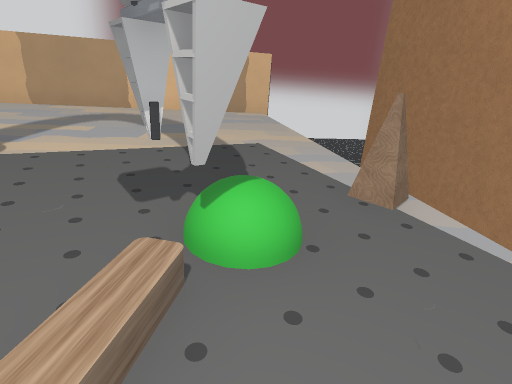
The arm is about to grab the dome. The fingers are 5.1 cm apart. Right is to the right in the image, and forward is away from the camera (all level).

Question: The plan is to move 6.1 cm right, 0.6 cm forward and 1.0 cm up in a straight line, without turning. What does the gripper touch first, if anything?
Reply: Nothing
